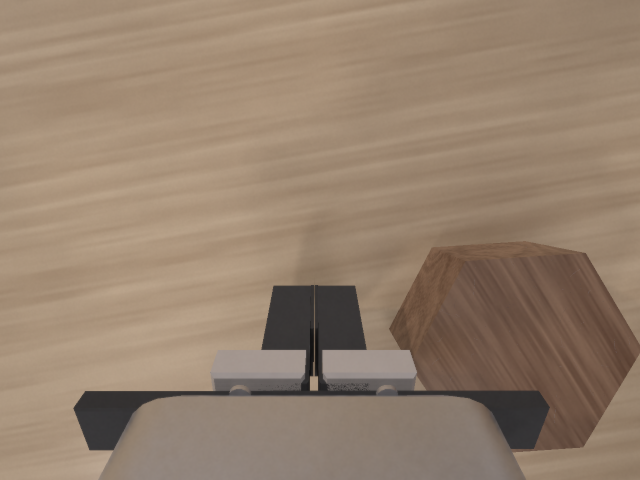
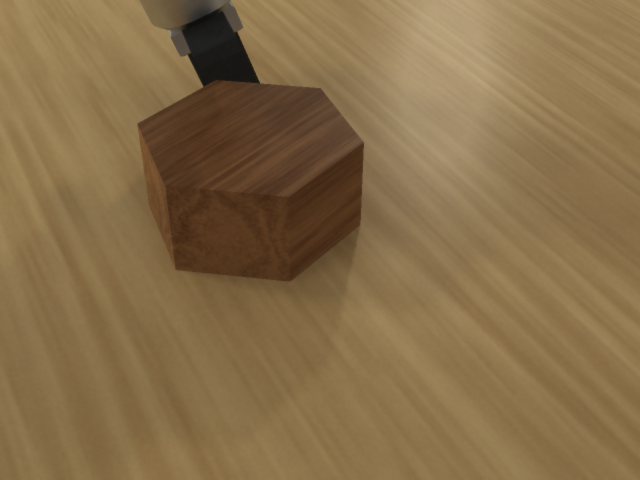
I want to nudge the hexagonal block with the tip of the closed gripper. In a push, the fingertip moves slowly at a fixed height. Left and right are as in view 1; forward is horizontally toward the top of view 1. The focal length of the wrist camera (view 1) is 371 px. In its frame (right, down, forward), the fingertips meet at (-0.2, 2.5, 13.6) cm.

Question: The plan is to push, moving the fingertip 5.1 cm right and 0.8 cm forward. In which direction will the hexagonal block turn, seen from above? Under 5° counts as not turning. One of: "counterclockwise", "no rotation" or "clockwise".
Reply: clockwise

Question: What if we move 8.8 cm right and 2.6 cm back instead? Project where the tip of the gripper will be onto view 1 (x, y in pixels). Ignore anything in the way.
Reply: (546, 373)

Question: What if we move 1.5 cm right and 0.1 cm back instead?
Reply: (355, 311)

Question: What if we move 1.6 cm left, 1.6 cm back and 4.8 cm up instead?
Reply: (247, 428)

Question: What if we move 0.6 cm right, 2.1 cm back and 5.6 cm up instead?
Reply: (342, 472)
